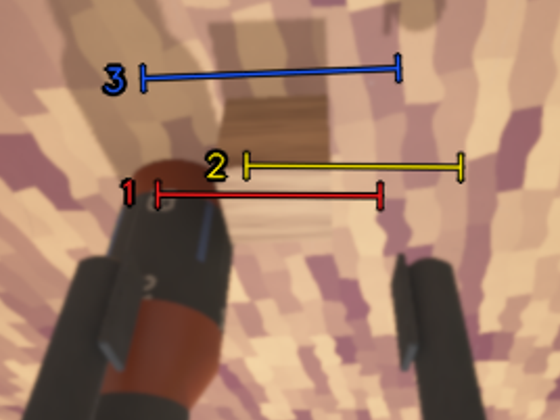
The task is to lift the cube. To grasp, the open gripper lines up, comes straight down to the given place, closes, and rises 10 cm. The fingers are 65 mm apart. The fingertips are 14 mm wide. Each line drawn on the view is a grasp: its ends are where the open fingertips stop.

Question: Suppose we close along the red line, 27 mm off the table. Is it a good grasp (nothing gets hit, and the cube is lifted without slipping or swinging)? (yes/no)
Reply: yes
